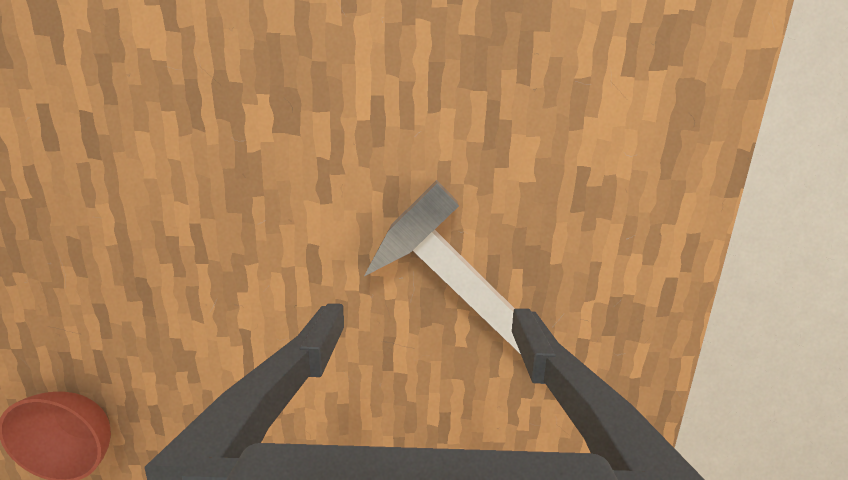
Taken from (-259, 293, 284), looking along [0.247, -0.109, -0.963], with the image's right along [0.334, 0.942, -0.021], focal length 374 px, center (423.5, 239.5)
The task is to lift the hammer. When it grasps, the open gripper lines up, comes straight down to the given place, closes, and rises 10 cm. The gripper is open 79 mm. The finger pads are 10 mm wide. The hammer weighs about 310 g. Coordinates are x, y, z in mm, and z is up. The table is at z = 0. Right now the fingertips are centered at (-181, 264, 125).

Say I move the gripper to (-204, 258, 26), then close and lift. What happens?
The fingers miss it, and close on air.

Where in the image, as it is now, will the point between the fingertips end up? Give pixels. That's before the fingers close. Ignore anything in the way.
(409, 227)

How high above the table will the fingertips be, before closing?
26 mm
